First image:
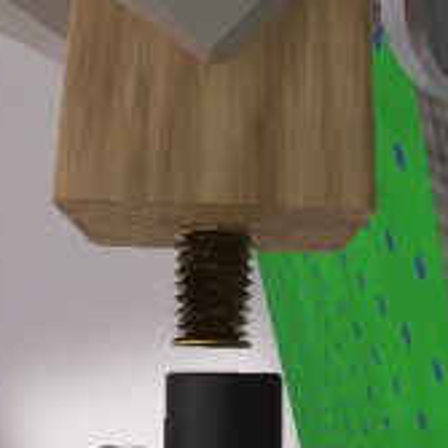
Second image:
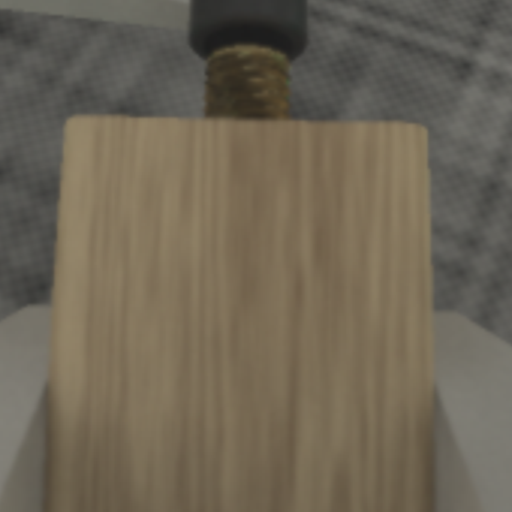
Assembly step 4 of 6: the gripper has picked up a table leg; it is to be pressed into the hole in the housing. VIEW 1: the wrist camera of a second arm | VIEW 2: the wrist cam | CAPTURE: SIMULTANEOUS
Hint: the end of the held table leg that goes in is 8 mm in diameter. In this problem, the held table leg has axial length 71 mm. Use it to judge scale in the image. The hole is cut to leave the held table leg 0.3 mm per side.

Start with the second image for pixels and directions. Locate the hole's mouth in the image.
(248, 46)
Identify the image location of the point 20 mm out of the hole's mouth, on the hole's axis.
(245, 252)
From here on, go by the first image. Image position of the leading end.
(211, 347)
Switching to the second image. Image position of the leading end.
(248, 63)
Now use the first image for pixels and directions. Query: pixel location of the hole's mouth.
(224, 372)
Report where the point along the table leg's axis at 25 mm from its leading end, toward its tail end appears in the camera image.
(219, 97)
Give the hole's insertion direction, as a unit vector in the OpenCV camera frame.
[-0.01, 0.98, -0.22]
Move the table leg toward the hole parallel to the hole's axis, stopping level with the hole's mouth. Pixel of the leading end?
(211, 372)
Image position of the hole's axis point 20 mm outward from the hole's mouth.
(228, 169)
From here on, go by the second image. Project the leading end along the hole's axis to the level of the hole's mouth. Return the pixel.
(248, 40)
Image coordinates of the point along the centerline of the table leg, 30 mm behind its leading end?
(241, 392)
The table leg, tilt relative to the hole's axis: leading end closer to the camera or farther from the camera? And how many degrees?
closer, 1°
